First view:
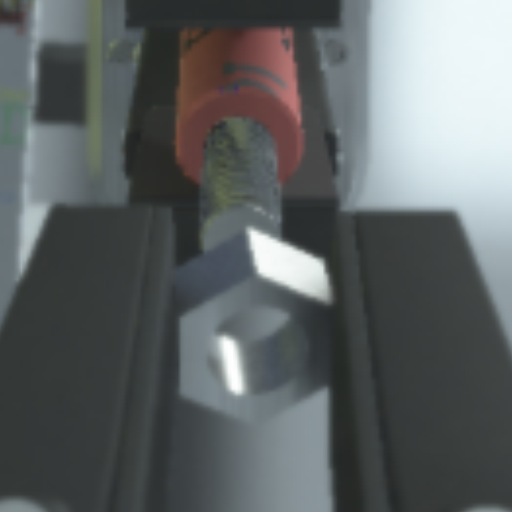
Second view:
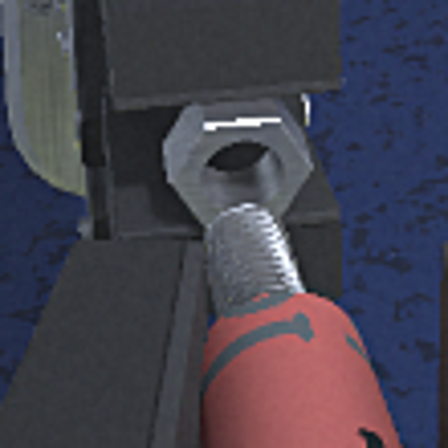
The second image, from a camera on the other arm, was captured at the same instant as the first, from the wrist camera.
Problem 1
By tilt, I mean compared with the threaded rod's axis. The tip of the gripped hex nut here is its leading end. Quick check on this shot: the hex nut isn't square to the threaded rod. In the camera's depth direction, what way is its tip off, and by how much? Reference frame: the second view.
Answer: Away from the camera, 6°
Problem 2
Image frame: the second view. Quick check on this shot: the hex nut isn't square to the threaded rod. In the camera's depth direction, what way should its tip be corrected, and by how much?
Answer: Toward the camera, 6°
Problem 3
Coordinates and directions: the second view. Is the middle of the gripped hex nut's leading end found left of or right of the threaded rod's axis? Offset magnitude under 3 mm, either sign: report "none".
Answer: none
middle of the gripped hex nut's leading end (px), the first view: (247, 300)
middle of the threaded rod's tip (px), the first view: (241, 242)
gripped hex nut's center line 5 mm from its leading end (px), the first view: (254, 337)
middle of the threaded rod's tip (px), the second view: (243, 241)
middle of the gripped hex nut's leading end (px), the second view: (242, 176)
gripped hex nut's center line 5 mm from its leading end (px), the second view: (235, 148)
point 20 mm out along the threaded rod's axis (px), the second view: (216, 139)
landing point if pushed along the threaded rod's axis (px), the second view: (259, 236)
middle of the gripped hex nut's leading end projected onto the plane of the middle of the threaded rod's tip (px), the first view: (244, 229)
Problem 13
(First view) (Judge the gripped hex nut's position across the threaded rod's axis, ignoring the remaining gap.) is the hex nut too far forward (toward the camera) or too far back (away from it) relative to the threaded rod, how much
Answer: too far forward, 1 mm
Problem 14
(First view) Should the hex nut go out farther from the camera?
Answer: Yes
